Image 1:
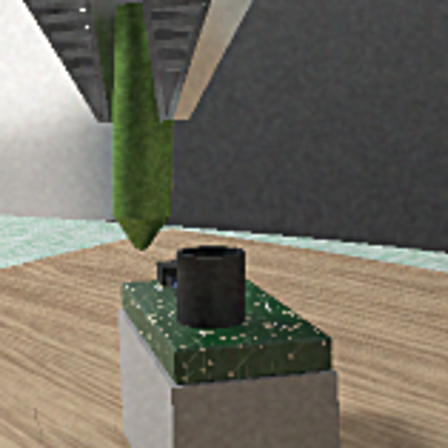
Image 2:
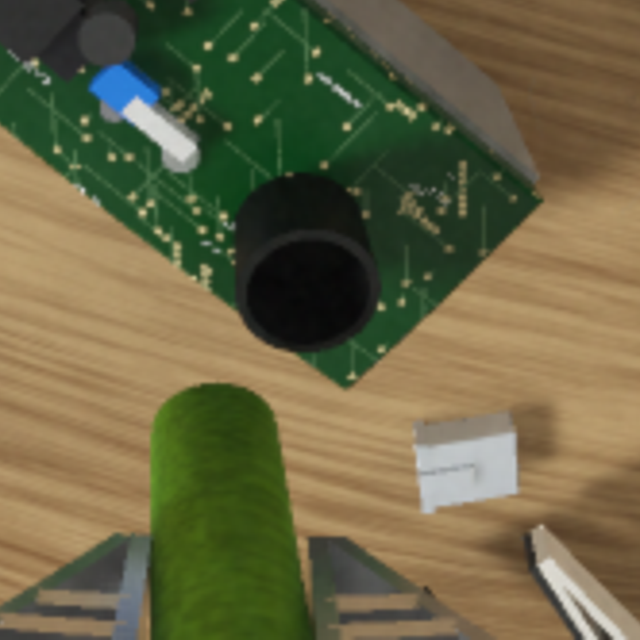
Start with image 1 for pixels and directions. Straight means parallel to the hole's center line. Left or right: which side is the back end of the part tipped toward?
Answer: Right
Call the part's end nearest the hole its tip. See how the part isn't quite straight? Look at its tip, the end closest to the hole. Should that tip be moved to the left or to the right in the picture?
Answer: Right
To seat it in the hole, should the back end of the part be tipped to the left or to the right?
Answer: left
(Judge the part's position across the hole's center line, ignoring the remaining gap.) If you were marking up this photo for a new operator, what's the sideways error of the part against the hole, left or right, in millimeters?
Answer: Left, 16 mm
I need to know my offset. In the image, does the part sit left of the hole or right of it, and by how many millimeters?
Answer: Left of it, 16 mm
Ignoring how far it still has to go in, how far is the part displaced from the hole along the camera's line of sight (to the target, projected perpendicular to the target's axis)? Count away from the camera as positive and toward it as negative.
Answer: -4 mm
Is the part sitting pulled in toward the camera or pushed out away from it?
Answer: Pulled in toward the camera, 4 mm.
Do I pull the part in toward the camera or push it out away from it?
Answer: Push it out away from the camera, 4 mm.
